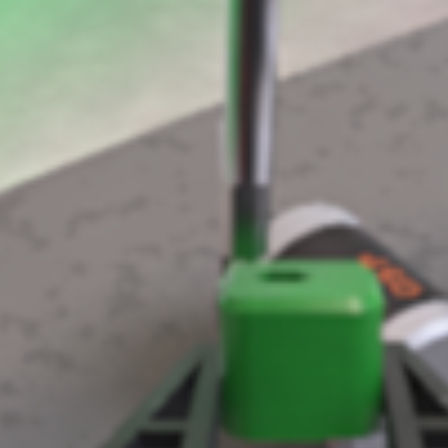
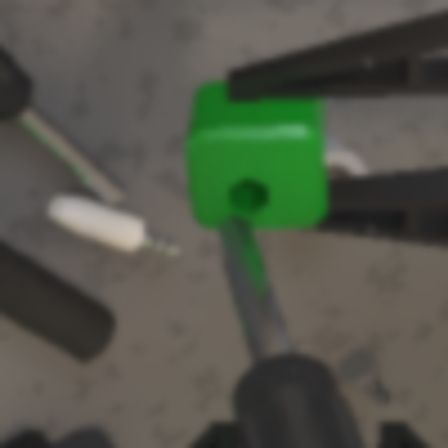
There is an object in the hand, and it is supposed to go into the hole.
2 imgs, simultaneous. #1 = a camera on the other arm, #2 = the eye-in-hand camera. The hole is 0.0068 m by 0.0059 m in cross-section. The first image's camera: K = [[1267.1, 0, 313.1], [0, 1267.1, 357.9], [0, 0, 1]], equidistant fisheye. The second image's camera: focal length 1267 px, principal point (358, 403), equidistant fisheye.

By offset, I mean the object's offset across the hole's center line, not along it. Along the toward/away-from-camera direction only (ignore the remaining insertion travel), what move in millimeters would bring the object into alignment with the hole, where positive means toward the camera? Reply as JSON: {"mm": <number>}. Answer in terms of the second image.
{"mm": 4.9}

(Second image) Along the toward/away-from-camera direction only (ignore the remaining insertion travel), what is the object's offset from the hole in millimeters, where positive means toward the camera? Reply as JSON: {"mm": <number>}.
{"mm": -4.9}

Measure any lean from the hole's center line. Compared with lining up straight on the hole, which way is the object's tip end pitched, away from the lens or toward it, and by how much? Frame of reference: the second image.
Away from the lens, 5.0°

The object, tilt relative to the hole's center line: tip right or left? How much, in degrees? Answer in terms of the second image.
11.3° left

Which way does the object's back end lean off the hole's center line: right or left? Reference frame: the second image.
right
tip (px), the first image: (243, 255)
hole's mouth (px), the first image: (282, 276)
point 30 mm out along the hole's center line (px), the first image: (279, 17)
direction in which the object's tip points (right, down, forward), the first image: [-0.06, 0.87, 0.48]
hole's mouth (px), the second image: (248, 196)
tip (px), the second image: (233, 230)
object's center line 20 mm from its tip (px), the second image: (256, 303)
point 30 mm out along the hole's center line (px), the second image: (239, 323)
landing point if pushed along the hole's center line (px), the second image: (234, 222)
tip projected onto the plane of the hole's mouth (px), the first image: (244, 272)

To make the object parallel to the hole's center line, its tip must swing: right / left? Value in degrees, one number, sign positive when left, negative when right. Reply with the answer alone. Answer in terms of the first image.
-3.0

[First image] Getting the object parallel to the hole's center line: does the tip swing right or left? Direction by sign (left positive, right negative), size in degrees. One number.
-3.0
